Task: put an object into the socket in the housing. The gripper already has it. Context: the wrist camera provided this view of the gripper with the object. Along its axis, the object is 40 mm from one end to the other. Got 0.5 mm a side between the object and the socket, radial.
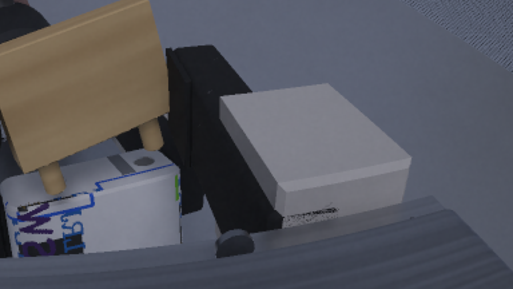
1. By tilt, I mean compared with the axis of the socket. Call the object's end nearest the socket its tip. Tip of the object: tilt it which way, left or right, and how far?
10.3° to the left
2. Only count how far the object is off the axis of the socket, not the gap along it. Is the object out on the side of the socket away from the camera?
No
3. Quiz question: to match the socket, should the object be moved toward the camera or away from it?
Away from it
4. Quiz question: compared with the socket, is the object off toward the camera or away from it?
Toward it
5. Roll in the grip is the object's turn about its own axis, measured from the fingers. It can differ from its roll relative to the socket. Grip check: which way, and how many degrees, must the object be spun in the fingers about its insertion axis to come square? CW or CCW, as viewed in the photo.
CW 18.4°
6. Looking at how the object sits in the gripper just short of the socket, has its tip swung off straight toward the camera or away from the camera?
Its tip has swung 2.4° away from the camera.
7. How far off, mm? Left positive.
-1.8 mm
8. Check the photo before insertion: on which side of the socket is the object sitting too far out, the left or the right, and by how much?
The right, 1.8 mm
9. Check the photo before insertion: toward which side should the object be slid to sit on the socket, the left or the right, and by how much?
The left, 1.8 mm
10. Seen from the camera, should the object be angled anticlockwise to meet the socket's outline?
No
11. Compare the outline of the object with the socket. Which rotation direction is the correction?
Clockwise
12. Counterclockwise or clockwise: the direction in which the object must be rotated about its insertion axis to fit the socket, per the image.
clockwise
